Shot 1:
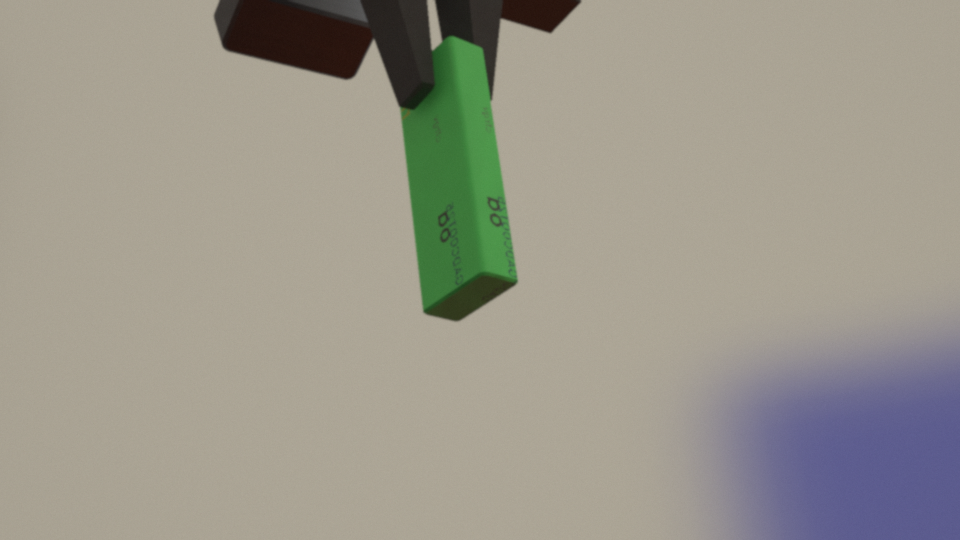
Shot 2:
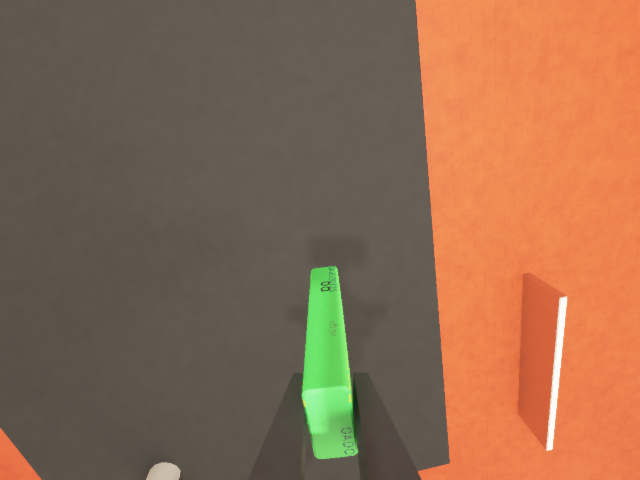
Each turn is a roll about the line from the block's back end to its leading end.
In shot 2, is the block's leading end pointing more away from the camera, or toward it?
away
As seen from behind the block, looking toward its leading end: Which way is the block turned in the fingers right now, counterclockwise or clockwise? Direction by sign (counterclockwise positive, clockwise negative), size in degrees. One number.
+8
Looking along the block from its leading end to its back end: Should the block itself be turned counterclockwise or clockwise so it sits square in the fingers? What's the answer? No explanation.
counterclockwise
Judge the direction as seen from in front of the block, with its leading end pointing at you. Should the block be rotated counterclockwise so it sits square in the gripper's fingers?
yes
